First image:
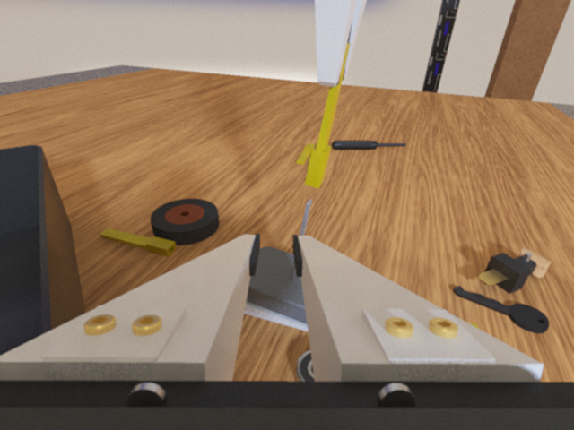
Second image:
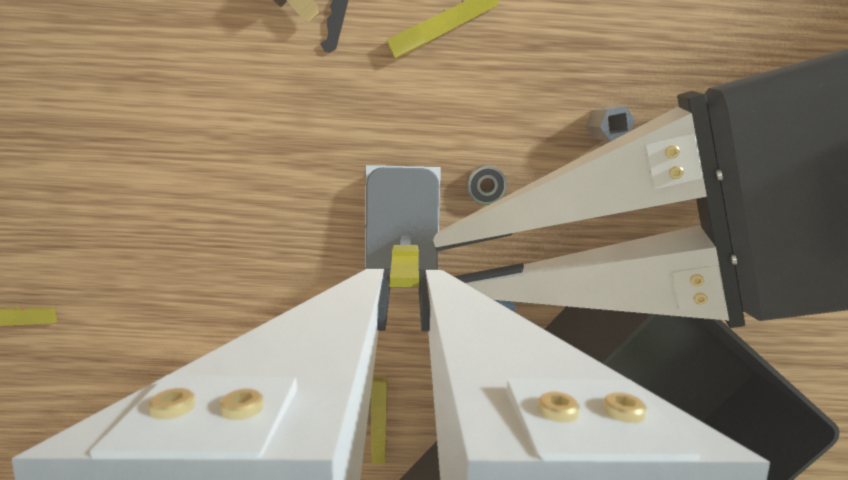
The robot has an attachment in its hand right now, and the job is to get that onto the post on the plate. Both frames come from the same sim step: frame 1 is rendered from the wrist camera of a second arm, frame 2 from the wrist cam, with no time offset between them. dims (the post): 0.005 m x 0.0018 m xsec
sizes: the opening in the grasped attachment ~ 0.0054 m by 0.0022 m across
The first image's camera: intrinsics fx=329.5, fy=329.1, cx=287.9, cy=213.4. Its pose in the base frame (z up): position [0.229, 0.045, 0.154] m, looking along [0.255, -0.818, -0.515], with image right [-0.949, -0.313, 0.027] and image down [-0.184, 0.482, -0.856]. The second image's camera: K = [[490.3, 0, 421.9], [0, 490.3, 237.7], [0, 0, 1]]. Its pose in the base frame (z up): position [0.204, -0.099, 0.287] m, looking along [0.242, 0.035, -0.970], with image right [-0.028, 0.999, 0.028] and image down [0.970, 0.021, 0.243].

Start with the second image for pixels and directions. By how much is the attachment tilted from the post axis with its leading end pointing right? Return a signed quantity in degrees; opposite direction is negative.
0
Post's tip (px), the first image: (309, 201)
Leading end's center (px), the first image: (314, 182)
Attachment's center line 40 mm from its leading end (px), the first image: (332, 100)
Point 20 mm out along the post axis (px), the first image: (317, 166)
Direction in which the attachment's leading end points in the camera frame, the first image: [-0.15, 0.83, 0.54]
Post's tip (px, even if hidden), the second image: (405, 250)
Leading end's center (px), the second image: (405, 253)
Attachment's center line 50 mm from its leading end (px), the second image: (404, 274)
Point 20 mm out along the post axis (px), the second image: (405, 256)
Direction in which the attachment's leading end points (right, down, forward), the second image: [-0.03, -0.11, 0.99]
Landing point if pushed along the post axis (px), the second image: (405, 249)
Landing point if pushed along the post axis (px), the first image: (309, 201)
